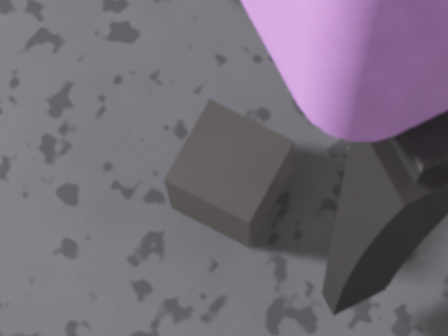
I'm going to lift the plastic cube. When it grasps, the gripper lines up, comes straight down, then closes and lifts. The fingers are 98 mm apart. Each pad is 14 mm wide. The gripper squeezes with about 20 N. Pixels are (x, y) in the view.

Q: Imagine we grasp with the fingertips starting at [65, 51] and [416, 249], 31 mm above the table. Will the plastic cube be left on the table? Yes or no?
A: Yes
